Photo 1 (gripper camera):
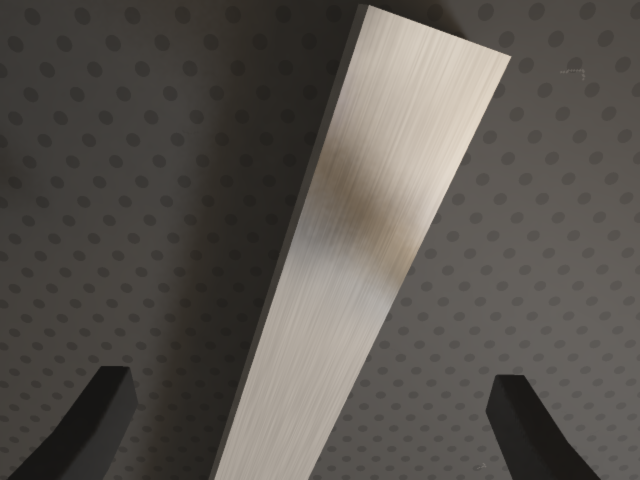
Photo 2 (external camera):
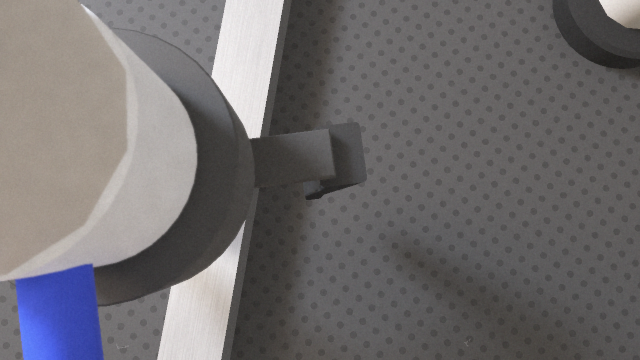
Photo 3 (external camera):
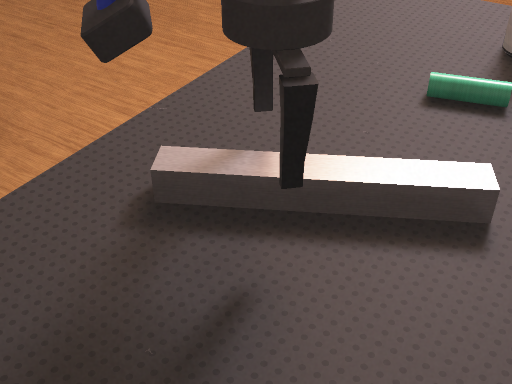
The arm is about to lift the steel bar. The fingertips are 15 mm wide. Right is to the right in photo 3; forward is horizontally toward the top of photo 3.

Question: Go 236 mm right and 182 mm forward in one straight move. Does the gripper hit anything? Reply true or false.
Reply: false
